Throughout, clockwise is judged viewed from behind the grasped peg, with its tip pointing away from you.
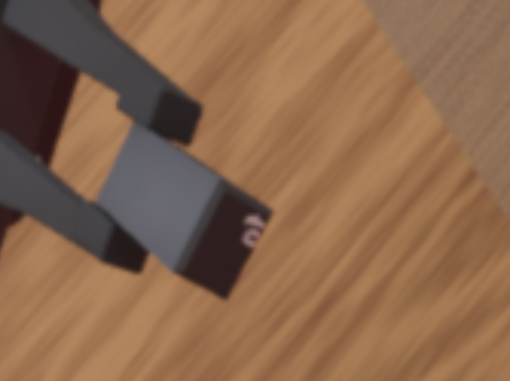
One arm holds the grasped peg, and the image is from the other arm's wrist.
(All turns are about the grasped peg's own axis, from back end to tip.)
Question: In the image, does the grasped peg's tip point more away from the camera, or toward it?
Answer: Toward
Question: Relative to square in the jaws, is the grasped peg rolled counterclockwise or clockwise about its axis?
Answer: Counterclockwise
